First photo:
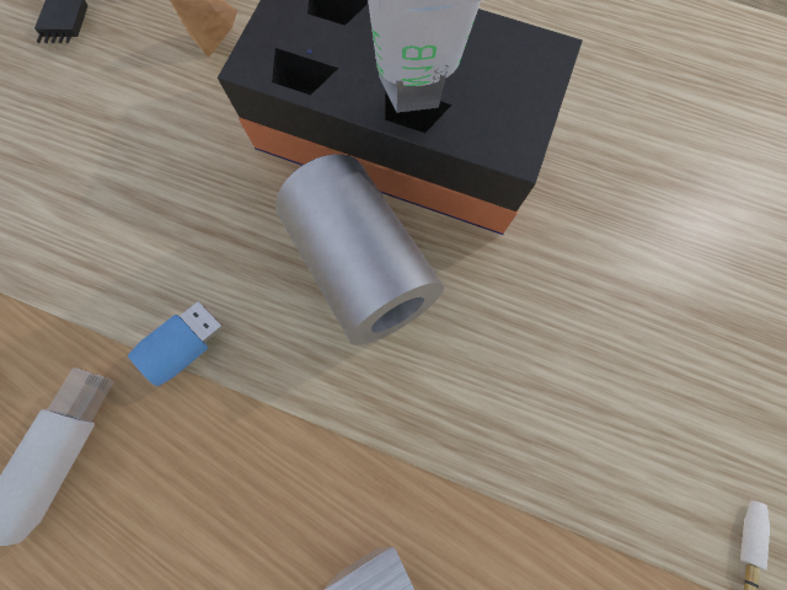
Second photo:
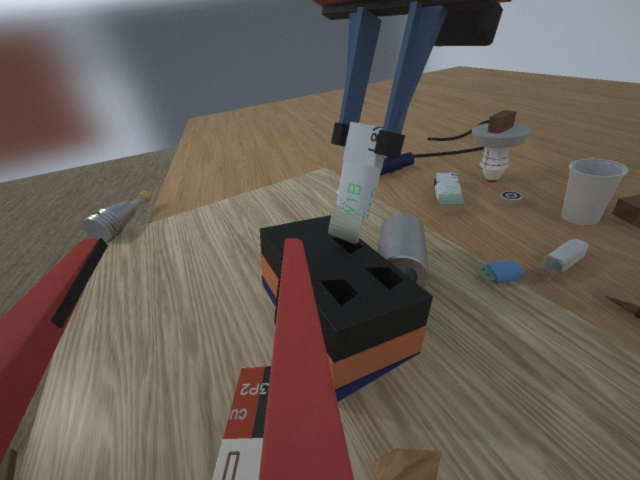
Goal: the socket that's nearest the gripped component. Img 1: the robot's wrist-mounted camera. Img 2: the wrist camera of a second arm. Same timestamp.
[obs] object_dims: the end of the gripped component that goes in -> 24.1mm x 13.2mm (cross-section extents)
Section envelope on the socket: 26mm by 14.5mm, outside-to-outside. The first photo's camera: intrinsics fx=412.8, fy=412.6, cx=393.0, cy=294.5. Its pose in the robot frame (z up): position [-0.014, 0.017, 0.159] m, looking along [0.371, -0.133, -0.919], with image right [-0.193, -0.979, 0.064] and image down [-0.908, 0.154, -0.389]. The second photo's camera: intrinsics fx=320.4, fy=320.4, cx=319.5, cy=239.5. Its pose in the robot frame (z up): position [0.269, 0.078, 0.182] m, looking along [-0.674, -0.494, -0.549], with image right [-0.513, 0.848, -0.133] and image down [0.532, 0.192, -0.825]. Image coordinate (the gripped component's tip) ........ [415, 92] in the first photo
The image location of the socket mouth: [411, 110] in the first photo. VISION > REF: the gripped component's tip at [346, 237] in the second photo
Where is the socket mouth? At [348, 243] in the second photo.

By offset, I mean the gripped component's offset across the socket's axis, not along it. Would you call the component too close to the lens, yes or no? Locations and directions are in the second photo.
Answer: Yes

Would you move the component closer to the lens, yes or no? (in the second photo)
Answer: No

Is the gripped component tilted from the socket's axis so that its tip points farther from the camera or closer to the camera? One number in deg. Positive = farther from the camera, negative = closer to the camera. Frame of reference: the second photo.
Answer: -11

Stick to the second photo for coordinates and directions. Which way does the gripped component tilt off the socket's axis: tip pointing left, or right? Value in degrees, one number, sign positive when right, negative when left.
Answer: -8

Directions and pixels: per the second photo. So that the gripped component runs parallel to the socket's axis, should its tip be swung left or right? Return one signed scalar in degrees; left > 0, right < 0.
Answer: -8

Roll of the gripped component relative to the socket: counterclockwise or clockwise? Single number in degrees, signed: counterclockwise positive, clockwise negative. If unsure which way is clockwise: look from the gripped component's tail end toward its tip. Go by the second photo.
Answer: 27
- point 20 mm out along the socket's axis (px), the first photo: [414, 68]
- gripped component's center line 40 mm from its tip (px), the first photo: [423, 15]
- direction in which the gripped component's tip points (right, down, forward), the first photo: [0.00, 0.00, 1.00]
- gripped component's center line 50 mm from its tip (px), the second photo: [361, 168]
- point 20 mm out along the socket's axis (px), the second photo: [351, 219]
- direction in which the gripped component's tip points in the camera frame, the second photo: [-0.18, 0.93, 0.32]
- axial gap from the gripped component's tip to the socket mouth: 5.8 mm
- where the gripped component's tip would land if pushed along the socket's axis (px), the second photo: [345, 244]
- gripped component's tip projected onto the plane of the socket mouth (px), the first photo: [414, 103]
